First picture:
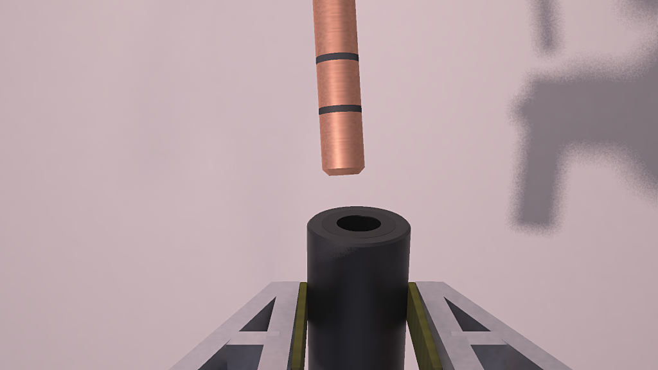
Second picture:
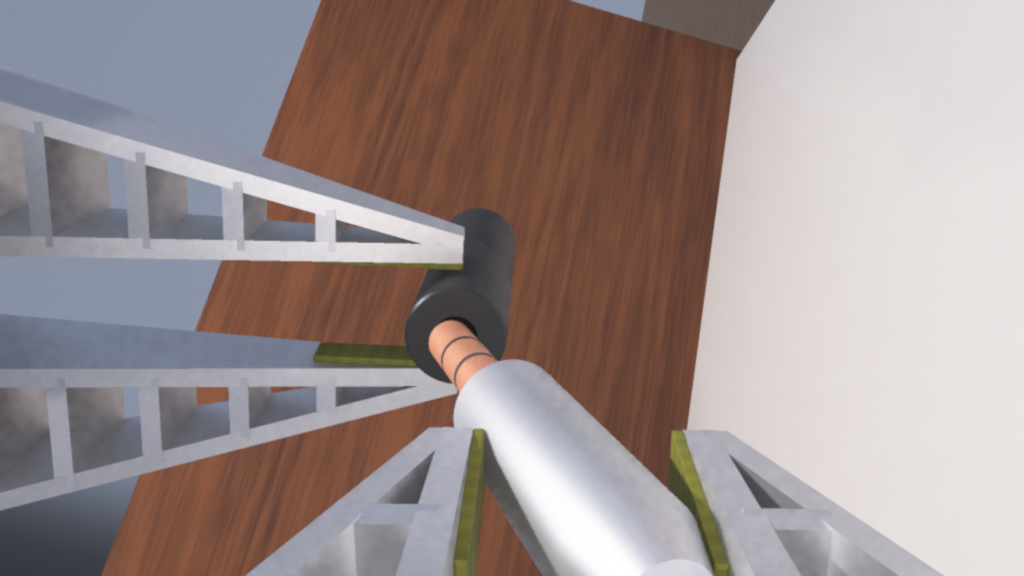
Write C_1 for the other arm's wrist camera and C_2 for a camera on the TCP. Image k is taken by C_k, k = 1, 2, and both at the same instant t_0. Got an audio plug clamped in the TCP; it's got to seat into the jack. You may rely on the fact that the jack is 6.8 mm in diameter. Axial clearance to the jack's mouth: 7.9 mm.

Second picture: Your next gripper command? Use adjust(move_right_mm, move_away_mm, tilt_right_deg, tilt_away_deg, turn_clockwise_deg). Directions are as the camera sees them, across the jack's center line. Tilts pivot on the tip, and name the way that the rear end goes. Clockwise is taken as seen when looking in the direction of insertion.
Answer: adjust(0.9, 2.2, -17, 7, 0)
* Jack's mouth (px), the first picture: [358, 223]
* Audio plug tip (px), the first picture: [343, 174]
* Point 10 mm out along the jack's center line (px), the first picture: [359, 160]
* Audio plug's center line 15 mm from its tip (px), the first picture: [338, 74]
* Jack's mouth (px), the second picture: [455, 337]
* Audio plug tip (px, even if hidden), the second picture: [448, 339]
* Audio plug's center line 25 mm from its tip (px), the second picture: [496, 398]
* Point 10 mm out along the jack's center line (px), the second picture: [449, 360]
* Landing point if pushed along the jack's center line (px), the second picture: [453, 322]
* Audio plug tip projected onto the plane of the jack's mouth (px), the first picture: [343, 224]

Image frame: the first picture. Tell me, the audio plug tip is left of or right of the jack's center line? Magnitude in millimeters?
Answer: 2.3 mm left

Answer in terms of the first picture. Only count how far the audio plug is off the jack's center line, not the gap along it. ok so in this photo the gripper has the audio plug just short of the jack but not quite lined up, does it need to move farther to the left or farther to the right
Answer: farther to the right
